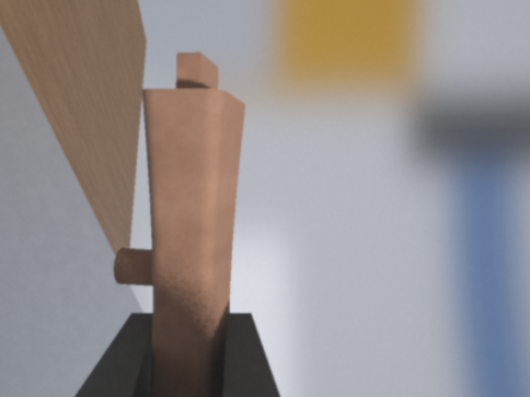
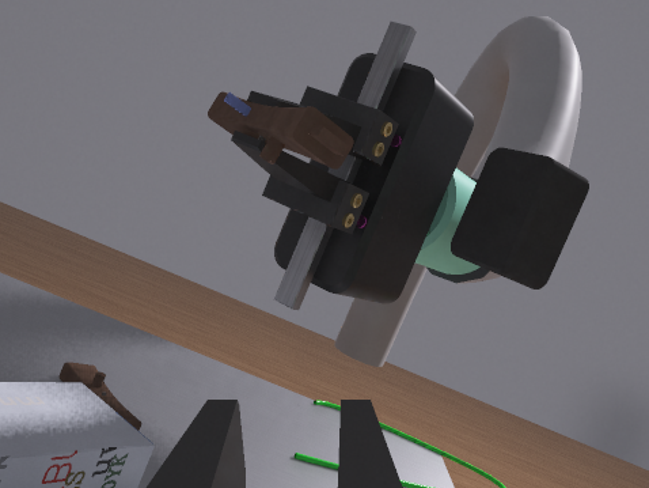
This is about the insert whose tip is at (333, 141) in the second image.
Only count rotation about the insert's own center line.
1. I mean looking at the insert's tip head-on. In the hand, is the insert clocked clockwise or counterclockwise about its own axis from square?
Clockwise
